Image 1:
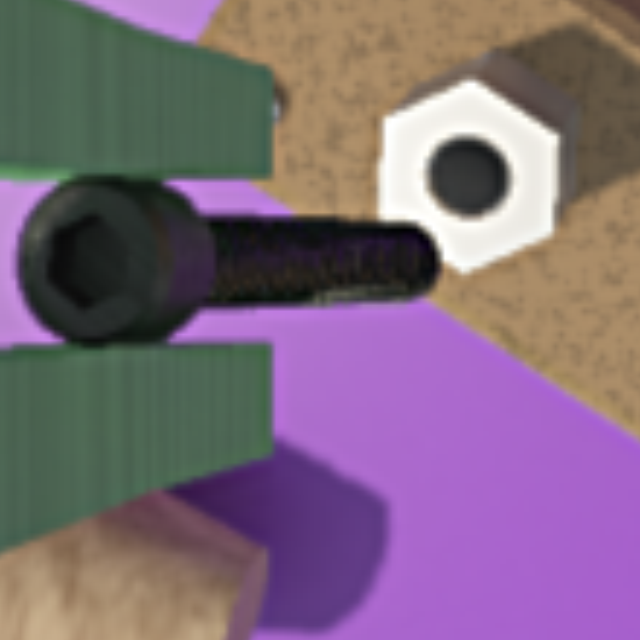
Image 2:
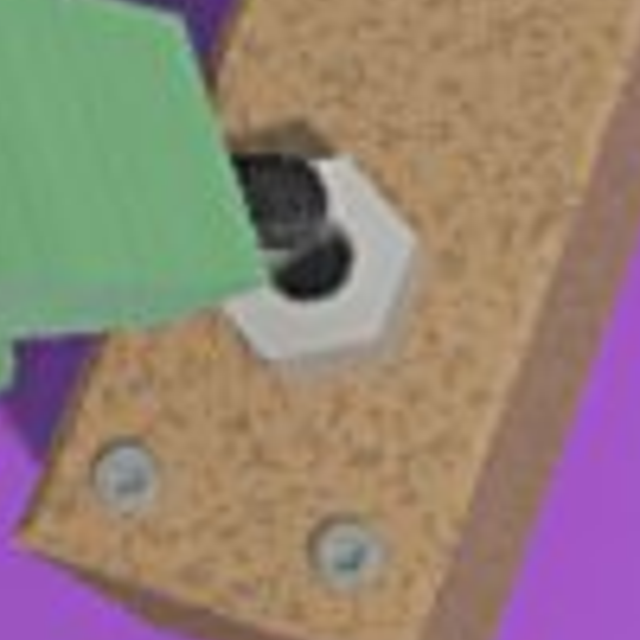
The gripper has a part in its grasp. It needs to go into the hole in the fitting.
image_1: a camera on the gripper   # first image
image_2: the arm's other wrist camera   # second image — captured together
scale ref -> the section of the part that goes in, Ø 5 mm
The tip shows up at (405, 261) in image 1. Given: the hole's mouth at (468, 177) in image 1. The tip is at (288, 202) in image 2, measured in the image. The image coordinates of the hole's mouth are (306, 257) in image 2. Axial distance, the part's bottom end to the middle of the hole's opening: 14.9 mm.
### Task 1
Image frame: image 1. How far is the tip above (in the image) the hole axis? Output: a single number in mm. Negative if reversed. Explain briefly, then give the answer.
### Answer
Tip at (405, 261), hole at (468, 177)
Gap along the axis ≈ 14.9 mm
Pushed straight in, it lands at (457, 187)
Its miss has a component of 10.2 px down in the image
Scale that way ≈ 15.12 px/mm
Offset = 10.2 / 15.12 = 0.7 mm
Final answer: -0.7
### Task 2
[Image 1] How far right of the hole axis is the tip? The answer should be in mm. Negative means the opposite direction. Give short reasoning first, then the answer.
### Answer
Tip at (405, 261), hole at (468, 177)
Gap along the axis ≈ 14.9 mm
Pushed straight in, it lands at (457, 187)
Its miss has a component of 11.4 px left
Scale that way ≈ 15.6 px/mm
Offset = 11.4 / 15.6 = 0.7 mm
Final answer: -0.7
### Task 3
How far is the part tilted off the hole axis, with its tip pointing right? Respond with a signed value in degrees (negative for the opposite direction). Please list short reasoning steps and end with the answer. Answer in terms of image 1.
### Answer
Tip at (405, 261)
30 mm back along its center line: (163, 261)
If it were straight, that would be at (262, 464)
The difference has a component of 98.3 px left
At about 20.93 px/mm, that's 98.3 / 20.93 = 4.7 mm
Its tail end leans asin(4.7 / 30) = 9° that way, so its tip points right
Final answer: 9
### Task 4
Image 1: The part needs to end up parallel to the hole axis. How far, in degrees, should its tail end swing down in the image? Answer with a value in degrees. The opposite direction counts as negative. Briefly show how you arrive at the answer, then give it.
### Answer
Tip at (405, 261)
30 mm back along its center line: (163, 261)
If it were straight, that would be at (262, 464)
The difference has a component of 186.9 px up in the image
At about 20.04 px/mm, that's 186.9 / 20.04 = 9.3 mm
Its tail end leans asin(9.3 / 30) = 18° that way, so its tip points down in the image
Final answer: 18
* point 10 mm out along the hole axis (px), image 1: (434, 225)
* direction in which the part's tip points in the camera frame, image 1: [0.22, 0.03, 0.97]
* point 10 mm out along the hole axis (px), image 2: (284, 215)
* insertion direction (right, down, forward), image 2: [-0.03, 0.27, 0.96]
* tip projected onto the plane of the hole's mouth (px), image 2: (320, 266)
